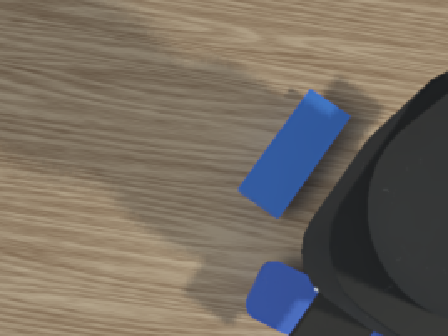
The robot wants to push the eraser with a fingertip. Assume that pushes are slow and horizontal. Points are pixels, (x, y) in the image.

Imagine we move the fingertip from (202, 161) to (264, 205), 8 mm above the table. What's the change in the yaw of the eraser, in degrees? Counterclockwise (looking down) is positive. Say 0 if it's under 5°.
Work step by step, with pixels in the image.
In the image, it goes mostly right.
The center of mass is at (293, 154).
The push's line passes below the center of mass.
Pushing right, below the center of mass, turns it counterclockwise.
Answer: 37
